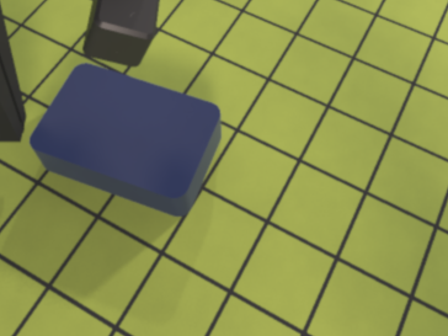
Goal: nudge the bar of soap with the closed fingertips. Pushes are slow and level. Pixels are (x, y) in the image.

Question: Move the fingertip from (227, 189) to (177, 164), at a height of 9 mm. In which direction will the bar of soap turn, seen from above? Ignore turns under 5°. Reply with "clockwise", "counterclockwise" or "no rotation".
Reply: no rotation
